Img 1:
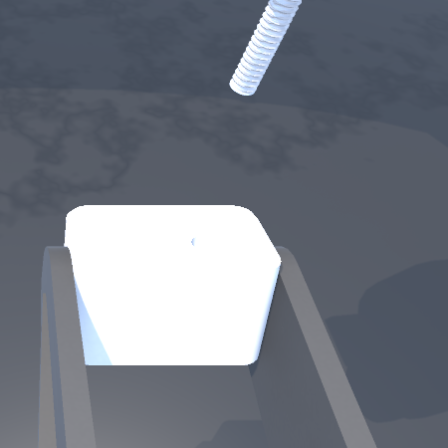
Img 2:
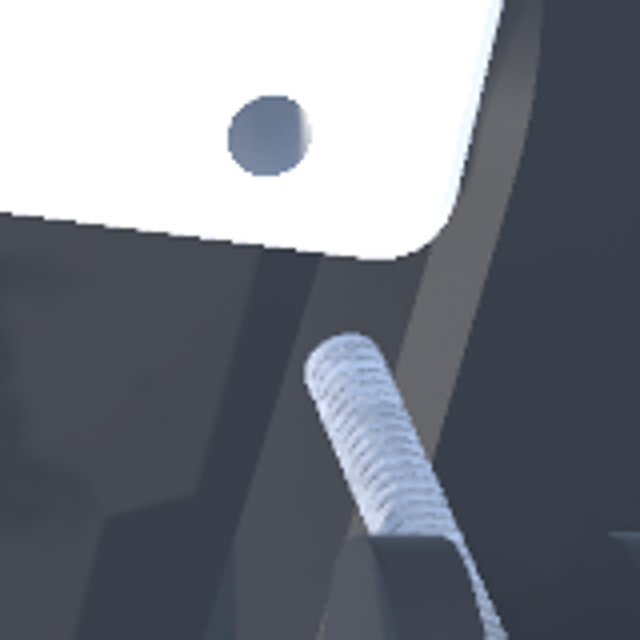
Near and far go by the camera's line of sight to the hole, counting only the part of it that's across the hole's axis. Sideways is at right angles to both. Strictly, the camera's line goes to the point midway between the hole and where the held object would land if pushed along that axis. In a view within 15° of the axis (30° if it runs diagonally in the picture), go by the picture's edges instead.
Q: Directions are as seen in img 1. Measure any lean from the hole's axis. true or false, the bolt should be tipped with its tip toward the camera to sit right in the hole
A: true
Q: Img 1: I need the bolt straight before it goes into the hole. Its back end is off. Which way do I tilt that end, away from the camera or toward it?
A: Away from the camera.
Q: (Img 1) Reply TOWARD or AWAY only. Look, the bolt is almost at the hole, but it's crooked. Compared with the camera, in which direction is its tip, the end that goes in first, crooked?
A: AWAY
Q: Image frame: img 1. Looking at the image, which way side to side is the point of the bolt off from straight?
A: Left
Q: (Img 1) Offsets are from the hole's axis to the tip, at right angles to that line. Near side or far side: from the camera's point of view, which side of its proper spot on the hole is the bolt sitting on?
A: Near side
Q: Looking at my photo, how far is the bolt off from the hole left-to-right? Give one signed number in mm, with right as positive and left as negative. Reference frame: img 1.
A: +1 mm
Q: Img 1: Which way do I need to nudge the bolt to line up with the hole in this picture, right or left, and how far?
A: Left, 1 mm
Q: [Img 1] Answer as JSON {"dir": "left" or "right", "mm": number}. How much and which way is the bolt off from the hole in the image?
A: {"dir": "right", "mm": 1}
